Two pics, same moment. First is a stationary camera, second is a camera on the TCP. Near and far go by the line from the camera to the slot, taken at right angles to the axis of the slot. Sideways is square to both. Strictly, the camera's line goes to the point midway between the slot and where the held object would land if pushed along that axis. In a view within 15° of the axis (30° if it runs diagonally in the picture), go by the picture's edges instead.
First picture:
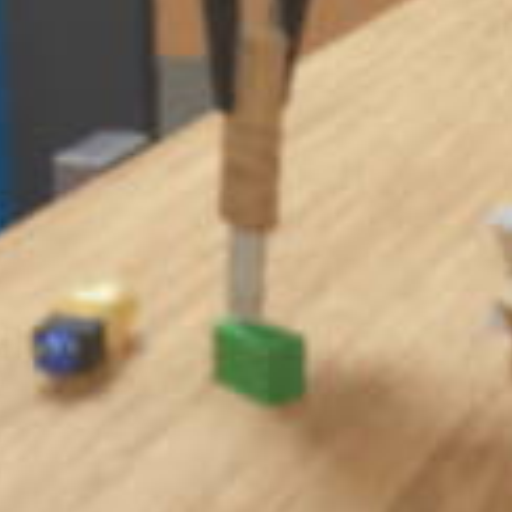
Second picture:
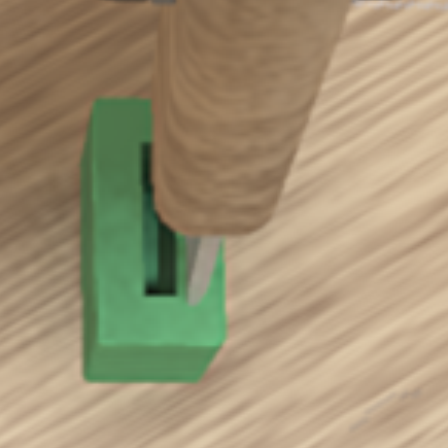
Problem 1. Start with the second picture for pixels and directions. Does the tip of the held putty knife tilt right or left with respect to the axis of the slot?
right
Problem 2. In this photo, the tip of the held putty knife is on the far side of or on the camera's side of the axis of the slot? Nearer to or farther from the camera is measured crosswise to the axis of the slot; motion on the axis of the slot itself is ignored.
camera's side
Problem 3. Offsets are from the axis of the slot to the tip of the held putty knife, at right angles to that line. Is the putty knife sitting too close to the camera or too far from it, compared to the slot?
Too close
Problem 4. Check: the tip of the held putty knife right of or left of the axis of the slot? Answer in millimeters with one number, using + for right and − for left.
5
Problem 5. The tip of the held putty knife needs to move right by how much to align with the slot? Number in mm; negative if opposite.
-5
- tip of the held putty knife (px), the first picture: [243, 320]
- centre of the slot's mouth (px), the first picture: [258, 329]
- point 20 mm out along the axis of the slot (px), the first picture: [257, 270]
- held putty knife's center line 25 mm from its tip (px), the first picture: [246, 245]
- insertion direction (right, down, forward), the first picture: [0.03, 0.95, 0.31]
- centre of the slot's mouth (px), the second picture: [159, 218]
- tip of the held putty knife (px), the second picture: [190, 239]
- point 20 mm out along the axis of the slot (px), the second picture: [181, 160]
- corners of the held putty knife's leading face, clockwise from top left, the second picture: [184, 173], [193, 173], [196, 305], [187, 305]
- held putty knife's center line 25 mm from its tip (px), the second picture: [207, 165]
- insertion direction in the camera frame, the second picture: [-0.08, 0.20, 0.98]
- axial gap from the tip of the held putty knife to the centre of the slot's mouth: 3 mm
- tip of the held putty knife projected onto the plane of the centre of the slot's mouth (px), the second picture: [186, 246]
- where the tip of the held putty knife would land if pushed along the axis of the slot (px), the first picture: [243, 328]
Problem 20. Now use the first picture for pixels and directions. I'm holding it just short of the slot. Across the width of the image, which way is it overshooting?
To the left.
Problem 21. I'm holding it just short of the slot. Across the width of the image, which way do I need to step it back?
To the right.
